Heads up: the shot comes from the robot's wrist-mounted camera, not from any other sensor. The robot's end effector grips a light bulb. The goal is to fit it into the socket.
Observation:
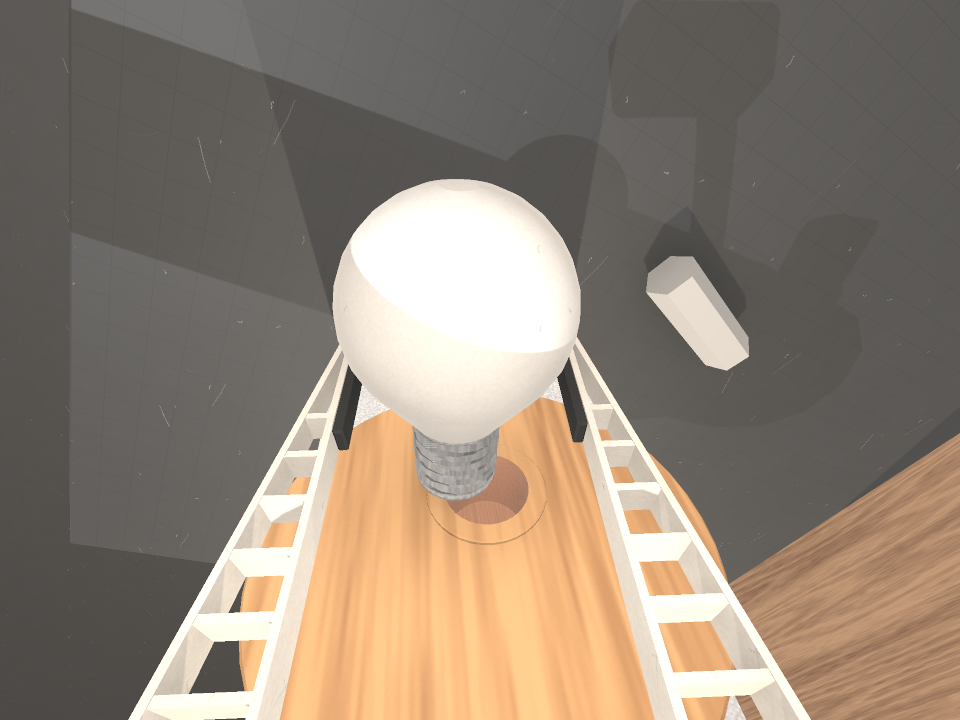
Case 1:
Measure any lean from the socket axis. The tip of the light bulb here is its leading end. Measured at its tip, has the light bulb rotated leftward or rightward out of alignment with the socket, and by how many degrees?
Leftward, 3°
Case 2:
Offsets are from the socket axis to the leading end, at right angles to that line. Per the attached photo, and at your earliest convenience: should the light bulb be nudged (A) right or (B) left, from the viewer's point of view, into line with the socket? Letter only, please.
A
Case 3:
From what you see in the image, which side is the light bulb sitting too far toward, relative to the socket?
The left
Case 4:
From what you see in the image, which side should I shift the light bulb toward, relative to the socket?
The right
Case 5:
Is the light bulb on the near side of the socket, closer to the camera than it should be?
No
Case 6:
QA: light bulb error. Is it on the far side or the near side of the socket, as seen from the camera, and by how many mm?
Far side, 6.0 mm
